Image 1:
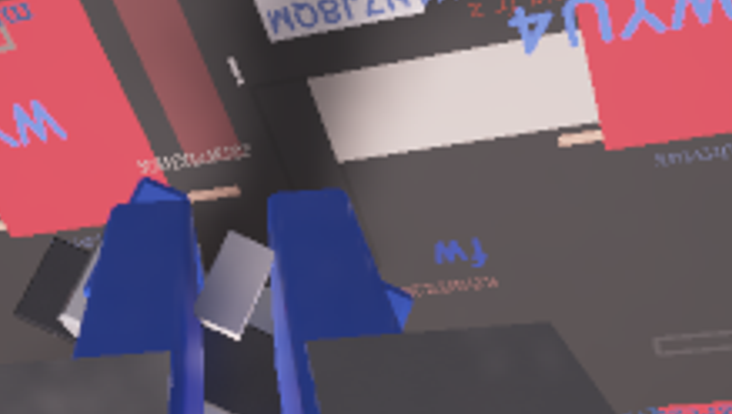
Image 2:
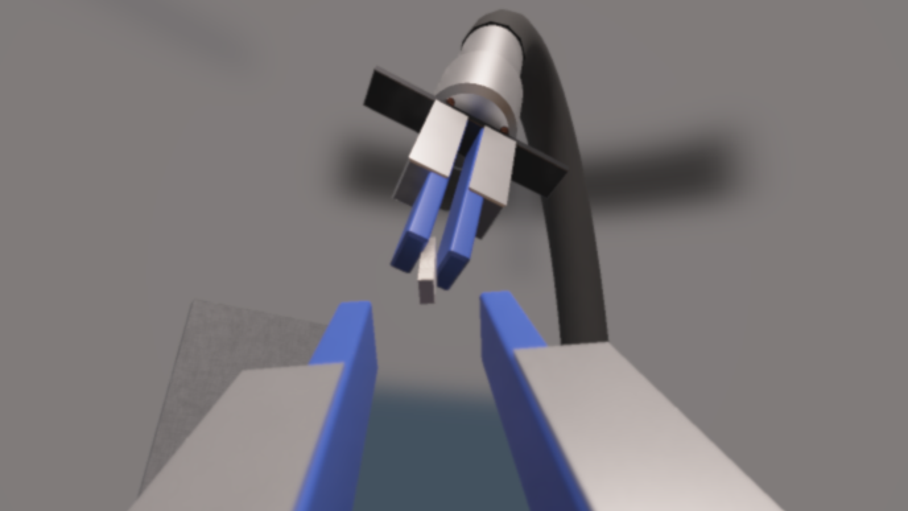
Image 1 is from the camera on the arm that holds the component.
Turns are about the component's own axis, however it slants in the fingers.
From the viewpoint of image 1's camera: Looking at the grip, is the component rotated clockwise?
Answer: yes
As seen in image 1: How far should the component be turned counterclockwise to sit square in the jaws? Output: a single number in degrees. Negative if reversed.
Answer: 29
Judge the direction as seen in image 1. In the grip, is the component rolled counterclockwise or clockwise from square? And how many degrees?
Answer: 29 deg clockwise
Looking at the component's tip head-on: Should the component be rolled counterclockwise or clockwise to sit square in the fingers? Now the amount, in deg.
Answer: 29 deg clockwise
